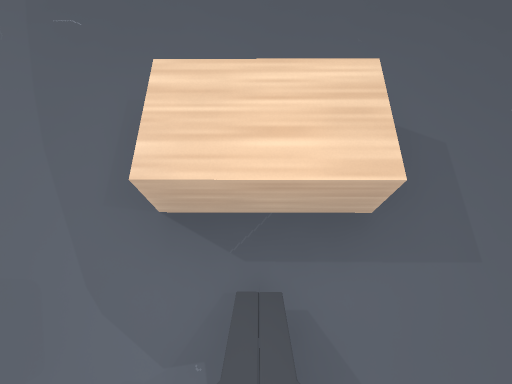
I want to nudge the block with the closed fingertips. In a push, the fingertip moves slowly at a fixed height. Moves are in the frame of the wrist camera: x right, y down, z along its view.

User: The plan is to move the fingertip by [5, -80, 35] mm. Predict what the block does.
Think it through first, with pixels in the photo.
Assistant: The push goes from [259, 300] to [266, 126].
In the photo, it goes mostly up.
The center of mass is at [265, 138]. Projected to the push's height, it's at [265, 151].
The push's line passes through the center of mass.
Pushing up, through the center of mass, slides it with almost no turn.
Answer: It slides along with almost no turn.
